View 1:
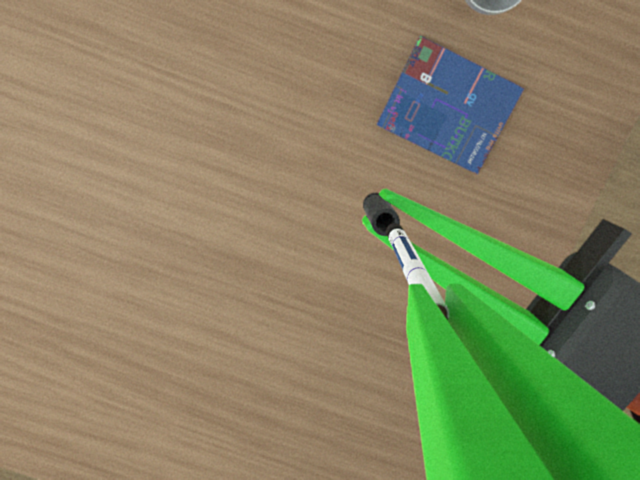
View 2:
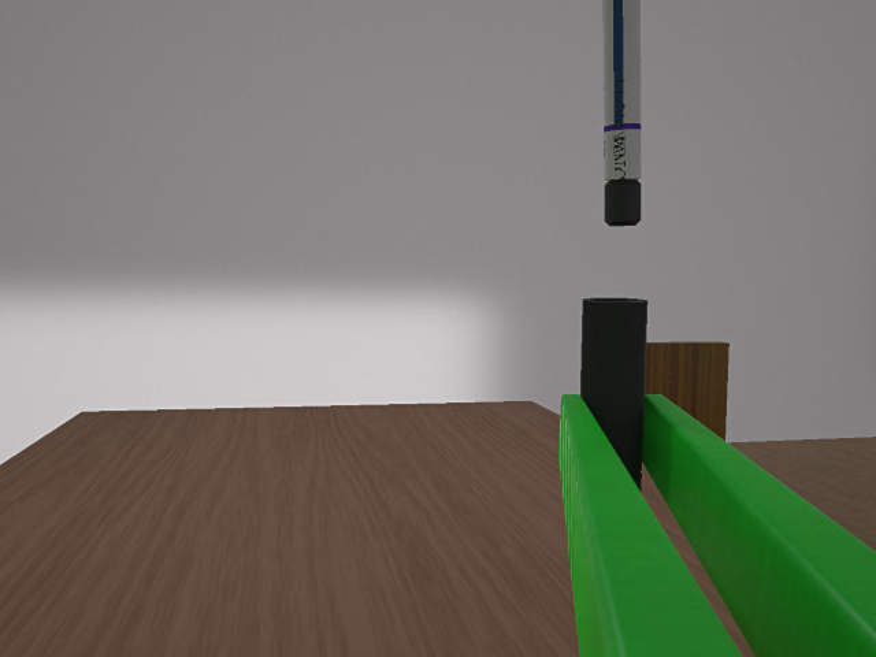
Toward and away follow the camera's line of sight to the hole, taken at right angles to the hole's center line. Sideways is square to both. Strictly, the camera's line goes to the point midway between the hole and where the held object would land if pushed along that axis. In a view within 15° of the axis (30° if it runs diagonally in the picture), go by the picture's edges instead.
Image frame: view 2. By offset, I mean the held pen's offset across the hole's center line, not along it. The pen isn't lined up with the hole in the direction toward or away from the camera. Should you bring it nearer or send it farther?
Farther

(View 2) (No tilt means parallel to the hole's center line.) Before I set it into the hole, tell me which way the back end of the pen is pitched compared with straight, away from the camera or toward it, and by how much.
Toward the camera by 2°

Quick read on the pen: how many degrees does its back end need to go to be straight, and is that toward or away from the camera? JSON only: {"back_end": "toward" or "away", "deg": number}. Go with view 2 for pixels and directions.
{"back_end": "away", "deg": 2}

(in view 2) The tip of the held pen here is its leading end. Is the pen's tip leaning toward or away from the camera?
It's leaning away from the camera.

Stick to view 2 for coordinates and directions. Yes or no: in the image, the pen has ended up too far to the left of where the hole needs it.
No

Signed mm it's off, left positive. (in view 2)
-1.1 mm

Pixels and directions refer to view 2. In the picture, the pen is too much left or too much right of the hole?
Too much right

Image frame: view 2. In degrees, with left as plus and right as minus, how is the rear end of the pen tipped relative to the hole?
+2°
